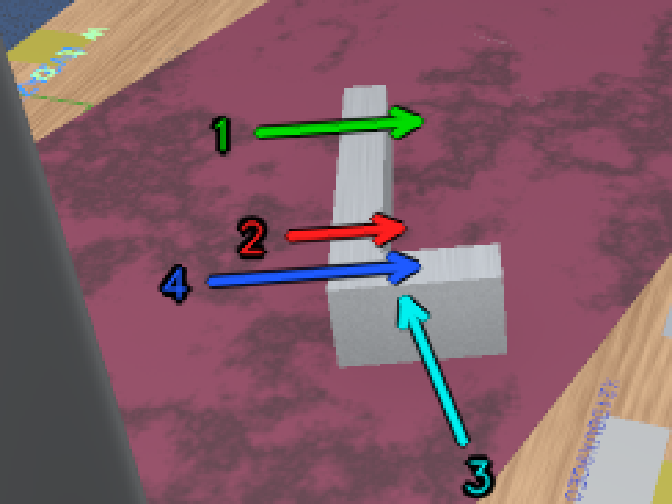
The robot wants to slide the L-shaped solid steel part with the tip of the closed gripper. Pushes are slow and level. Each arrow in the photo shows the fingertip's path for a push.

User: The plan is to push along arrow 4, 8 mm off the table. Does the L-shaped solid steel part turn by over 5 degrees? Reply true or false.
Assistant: true
